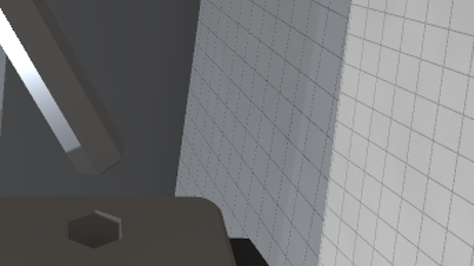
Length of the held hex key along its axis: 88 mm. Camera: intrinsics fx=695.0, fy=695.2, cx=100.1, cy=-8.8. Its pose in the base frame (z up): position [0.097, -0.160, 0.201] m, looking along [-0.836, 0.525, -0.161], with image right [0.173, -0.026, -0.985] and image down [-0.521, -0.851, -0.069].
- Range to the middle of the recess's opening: 13.0 cm
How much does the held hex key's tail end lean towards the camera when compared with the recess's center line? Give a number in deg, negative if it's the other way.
+3
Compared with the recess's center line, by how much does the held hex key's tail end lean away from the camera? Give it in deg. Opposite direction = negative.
-3
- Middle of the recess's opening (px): (94, 228)
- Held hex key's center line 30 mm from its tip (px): (22, 20)
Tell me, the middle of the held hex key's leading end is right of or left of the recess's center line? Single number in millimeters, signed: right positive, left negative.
+2
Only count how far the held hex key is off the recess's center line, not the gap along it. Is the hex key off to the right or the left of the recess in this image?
The right
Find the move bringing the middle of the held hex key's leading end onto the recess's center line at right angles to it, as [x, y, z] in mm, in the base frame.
[2.3, -3.0, 2.1]
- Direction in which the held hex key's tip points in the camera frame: [0.44, 0.84, 0.32]
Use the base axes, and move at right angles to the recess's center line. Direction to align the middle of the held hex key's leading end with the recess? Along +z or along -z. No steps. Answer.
+z
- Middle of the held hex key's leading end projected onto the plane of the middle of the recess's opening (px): (103, 214)
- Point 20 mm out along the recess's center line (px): (93, 127)
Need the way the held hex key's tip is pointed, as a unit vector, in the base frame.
[-0.62, -0.56, -0.55]
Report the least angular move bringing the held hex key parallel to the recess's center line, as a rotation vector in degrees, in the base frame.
[-17, 20, -1]
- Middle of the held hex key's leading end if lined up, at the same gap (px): (94, 171)
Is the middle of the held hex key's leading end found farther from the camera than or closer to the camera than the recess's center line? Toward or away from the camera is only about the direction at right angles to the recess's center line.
Farther
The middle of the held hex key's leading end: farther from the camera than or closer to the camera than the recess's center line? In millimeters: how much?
Farther, 4 mm
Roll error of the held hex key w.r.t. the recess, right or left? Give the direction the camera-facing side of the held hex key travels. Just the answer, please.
Left
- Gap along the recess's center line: 11 mm
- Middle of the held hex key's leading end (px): (103, 159)
